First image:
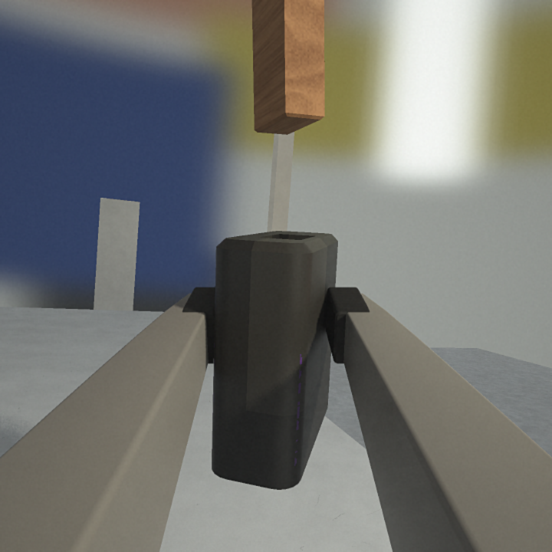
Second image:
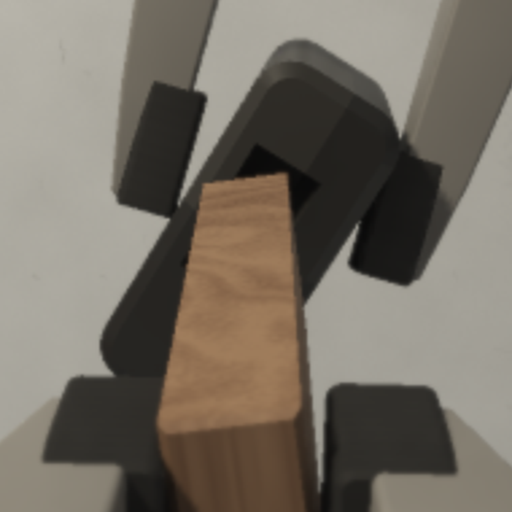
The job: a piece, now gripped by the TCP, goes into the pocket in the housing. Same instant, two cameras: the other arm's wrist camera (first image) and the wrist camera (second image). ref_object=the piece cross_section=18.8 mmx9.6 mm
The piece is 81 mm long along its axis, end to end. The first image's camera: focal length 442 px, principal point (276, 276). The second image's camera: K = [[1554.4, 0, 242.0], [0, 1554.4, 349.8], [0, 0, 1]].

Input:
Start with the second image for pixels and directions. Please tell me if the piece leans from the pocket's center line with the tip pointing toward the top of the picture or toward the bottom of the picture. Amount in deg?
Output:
3 deg up

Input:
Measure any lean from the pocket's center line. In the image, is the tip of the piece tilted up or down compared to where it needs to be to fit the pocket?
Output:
up
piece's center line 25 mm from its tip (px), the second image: (254, 316)
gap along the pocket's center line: 2.63 cm
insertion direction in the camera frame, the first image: [-0.04, 0.99, 0.15]

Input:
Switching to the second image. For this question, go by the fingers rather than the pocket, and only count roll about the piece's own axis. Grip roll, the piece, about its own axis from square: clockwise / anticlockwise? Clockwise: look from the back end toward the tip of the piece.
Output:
anticlockwise
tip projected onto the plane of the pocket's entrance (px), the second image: (265, 218)
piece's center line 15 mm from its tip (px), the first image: (286, 60)

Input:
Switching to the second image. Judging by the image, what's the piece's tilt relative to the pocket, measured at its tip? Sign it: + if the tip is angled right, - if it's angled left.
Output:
-2°

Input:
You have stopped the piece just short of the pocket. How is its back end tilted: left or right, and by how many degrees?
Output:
Right, 2°
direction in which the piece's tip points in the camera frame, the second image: [0.02, -0.30, 0.95]

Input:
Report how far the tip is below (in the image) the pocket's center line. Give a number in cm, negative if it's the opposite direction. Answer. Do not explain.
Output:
-0.09

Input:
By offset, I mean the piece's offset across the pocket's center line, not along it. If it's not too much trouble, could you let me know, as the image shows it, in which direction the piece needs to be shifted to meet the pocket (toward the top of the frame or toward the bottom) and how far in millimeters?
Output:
Toward the bottom of the frame, 0.9 mm
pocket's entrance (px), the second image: (250, 224)
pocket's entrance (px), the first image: (289, 236)
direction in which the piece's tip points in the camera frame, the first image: [0.01, 0.99, 0.11]
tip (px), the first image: (287, 126)
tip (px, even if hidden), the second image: (255, 256)
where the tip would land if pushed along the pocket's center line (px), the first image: (282, 236)
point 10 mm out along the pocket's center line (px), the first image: (290, 196)
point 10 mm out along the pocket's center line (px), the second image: (246, 238)

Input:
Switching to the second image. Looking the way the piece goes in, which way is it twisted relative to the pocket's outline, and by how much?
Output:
Counterclockwise, 39°

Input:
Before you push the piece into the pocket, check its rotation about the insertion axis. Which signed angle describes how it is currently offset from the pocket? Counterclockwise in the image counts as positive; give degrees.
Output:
+39°
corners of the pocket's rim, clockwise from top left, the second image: (255, 142), (321, 183), (244, 304), (179, 265)
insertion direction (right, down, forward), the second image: [0.06, -0.25, 0.97]

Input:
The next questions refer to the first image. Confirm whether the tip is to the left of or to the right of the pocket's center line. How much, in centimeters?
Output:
0.17 cm left
